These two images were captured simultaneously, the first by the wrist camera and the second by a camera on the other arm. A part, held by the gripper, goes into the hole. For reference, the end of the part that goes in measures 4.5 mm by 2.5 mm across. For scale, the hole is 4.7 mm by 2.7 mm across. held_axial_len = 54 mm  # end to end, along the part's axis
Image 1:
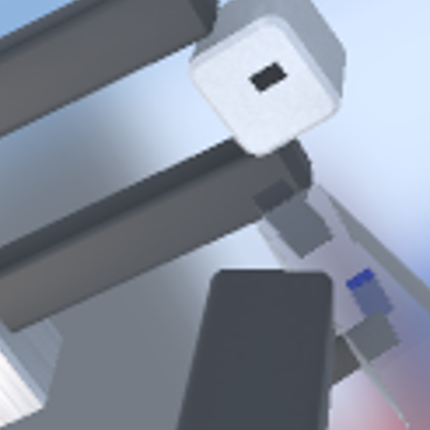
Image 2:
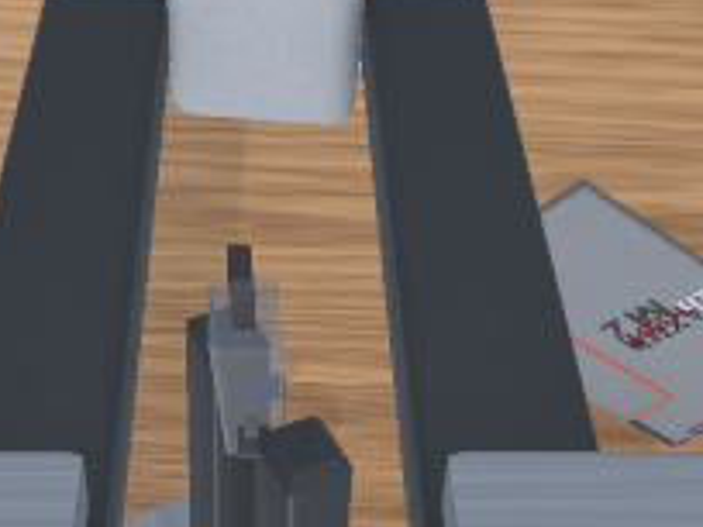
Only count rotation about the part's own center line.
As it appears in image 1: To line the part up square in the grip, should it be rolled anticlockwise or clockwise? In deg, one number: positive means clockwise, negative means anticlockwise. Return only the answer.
28
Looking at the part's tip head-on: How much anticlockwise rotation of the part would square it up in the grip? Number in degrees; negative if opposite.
28
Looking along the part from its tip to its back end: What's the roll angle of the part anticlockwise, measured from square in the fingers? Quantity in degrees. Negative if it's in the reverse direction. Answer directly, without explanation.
-28
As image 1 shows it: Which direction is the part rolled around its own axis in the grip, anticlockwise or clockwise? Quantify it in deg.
Anticlockwise, 28 deg
